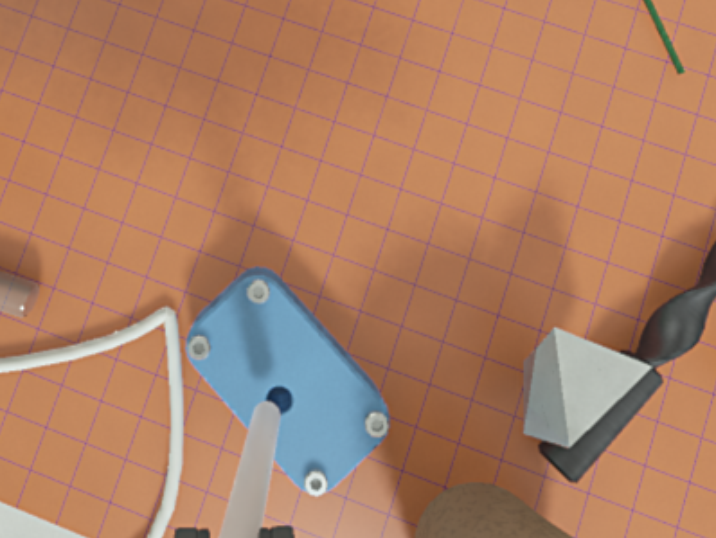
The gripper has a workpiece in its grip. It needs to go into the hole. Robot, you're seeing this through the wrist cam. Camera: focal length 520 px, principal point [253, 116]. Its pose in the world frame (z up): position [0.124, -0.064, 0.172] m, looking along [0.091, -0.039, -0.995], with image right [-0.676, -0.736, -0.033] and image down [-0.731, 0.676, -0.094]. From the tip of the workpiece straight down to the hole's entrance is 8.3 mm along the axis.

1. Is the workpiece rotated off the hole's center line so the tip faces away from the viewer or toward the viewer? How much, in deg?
1° toward
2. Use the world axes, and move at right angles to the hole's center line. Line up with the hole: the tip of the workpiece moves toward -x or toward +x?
-x
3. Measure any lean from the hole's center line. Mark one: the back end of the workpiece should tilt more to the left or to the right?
right
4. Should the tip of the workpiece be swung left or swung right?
It should be swung left.
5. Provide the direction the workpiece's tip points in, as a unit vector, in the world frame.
[-0.06, -0.09, -0.99]
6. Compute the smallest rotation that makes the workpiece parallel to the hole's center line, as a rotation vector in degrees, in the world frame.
[5, -3, 0]
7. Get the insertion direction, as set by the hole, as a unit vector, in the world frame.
[0.00, 0.00, -1.00]
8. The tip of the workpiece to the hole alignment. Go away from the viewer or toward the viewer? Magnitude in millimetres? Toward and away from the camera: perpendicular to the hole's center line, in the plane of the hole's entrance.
0.5 mm toward
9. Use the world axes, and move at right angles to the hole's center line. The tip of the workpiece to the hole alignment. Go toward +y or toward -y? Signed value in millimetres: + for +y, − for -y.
-3.0
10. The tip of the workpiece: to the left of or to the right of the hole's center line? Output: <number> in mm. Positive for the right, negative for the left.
-3.6
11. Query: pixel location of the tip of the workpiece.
[266, 415]
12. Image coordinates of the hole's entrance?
[279, 400]
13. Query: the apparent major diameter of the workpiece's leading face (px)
29
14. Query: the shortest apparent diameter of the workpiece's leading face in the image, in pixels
27
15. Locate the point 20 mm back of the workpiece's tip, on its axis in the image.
[257, 457]
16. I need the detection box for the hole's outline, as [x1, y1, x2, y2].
[265, 386, 292, 414]
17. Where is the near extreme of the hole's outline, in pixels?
[279, 386]
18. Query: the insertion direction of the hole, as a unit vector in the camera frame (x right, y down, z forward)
[0.03, 0.09, 1.00]
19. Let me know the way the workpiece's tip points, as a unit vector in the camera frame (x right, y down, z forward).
[0.13, 0.08, 0.99]
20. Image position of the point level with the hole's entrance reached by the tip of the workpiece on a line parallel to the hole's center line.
[267, 402]
